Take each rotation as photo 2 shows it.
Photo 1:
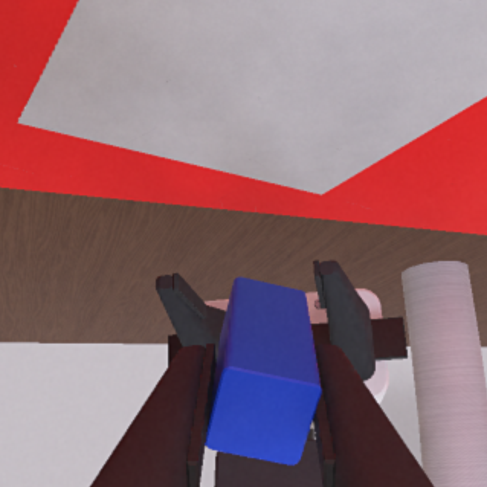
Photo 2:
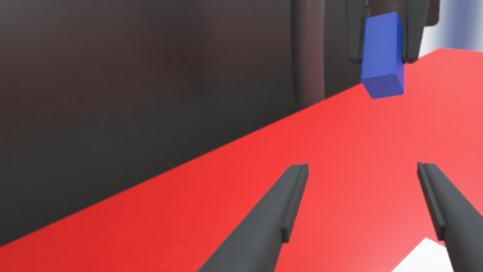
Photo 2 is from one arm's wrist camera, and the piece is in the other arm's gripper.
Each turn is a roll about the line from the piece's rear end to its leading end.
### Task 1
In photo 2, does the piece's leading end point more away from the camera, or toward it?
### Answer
Toward

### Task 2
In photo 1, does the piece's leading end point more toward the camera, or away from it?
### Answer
Away

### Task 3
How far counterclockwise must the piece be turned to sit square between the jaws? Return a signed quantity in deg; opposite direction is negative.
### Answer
-14

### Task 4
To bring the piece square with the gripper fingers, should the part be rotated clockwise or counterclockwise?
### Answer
Clockwise
